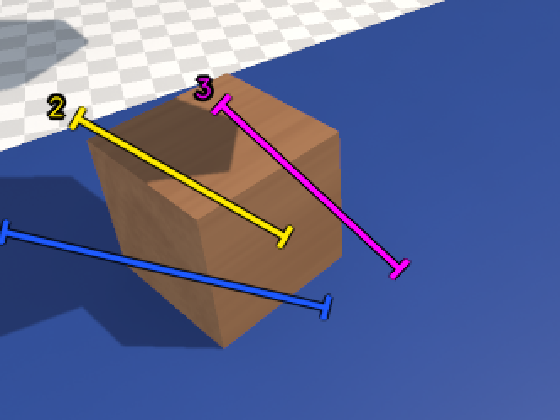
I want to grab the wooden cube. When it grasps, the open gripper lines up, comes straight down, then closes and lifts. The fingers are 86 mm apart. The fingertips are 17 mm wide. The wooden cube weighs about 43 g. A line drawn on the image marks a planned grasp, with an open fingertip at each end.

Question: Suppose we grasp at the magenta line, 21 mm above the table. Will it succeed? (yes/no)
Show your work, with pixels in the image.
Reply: Open fingertips: (221, 104) and (399, 269)
Way in: clear.
The fingers overlap it by 20 mm from their tips.
Width at the pads: 42 mm
Once gripped, the pads press on it head-on.
Weight: about 43 g
Center of mass: (225, 202), 19 mm horizontally from the middle of where it's gripped
The pads can hold that.
Answer: yes
